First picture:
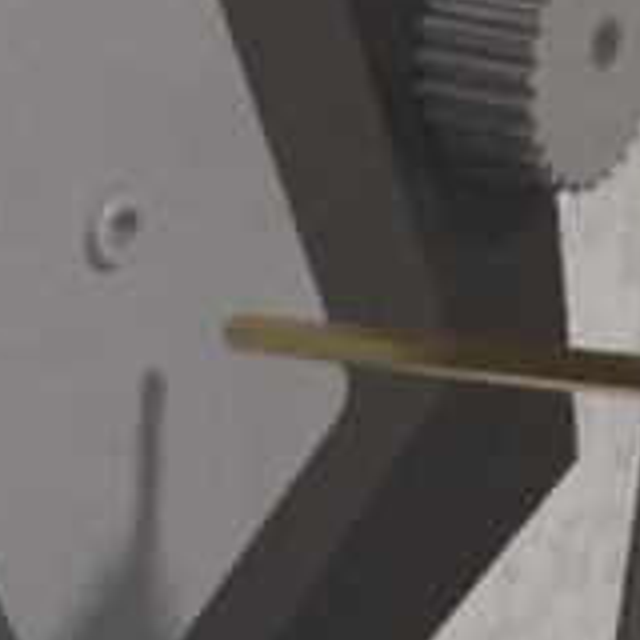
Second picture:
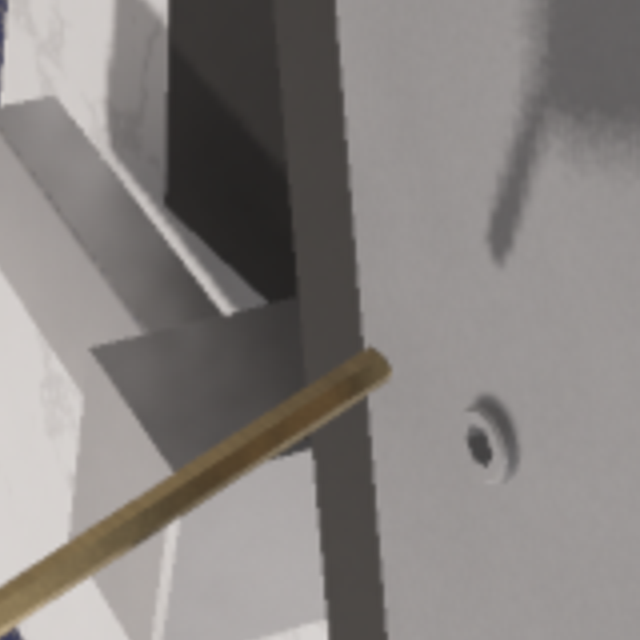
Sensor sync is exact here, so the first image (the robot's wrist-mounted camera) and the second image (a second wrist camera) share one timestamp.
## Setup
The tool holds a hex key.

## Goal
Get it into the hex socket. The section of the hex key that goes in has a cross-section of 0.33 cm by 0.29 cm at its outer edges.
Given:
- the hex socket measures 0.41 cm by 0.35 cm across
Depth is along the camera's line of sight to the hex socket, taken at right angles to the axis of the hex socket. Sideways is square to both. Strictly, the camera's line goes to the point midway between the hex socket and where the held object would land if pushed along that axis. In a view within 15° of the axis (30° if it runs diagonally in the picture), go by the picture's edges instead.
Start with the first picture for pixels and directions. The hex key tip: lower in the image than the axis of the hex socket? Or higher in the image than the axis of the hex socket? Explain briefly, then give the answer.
Tip at x=235, y=332, hex socket at x=125, y=229
Gap along the axis ≈ 9.4 mm
Pushed straight in, it lands at x=152, y=311
Its miss has a component of 73.1 px down in the image
Scale that way ≈ 11.6 px/mm
Offset = 73.1 / 11.6 = 6.3 mm
=> Lower

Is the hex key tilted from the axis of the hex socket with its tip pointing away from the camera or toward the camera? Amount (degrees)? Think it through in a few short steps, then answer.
If it were straight, the hex key would be seen about 56° from end-on
It's seen about 41° from end-on
Its back end leans 56 - 41 = 15° toward the camera, so its tip points away from the camera
=> Away, 15°

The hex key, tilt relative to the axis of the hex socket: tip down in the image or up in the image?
Down

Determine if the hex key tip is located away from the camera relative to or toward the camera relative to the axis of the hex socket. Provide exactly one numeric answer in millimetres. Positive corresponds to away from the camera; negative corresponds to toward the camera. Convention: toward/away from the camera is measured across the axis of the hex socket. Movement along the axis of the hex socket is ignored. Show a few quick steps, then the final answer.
The first picture: tip at x=235, y=332, hex socket at x=125, y=229
The second picture: tip at x=381, y=362, hex socket at x=479, y=445
Let g be the gap along the axis, d the offset away from the first picture's camera, and s the offset downward in the first picture
s ≈ 6.3 mm
In the first picture it looks 12.1 mm out along the axis: 0.8 g + 0.6 d - 0.01 s = 12.1
In the second picture it looks -8.7 mm across the axis (down is positive): -0.99 d - 0.16 s = -8.7
Solving: g = 9.4 mm, d = 7.8 mm
=> 7.8

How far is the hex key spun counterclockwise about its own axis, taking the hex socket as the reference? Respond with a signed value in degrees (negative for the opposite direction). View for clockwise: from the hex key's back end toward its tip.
-11

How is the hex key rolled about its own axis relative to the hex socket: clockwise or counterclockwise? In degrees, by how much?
Clockwise, 11°
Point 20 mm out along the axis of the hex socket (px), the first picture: x=308, y=273
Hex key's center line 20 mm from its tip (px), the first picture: x=389, y=349
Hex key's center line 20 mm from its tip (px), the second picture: x=194, y=483
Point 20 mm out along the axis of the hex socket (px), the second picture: x=277, y=501
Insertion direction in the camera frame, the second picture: [0.93, -0.17, 0.32]
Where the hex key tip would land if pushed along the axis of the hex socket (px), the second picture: x=474, y=338
